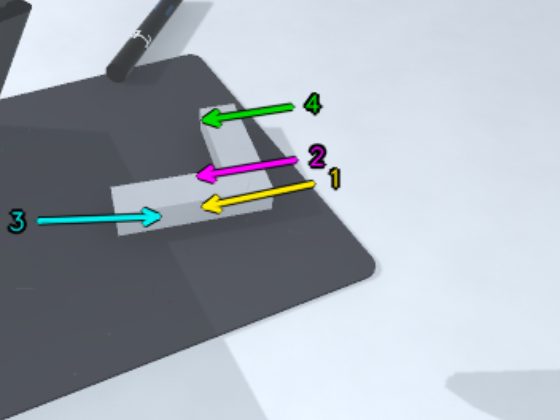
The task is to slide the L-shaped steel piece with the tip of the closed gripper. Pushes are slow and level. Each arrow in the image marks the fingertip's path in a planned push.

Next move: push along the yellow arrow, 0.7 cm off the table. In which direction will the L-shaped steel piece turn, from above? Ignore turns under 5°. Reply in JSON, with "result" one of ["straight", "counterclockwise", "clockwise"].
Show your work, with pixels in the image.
The push goes from (312, 183) to (205, 206).
In the image, it goes mostly left.
The center of mass is at (208, 174).
The push's line passes below the center of mass.
Pushing left, below the center of mass, turns it clockwise.
Answer: {"result": "clockwise"}
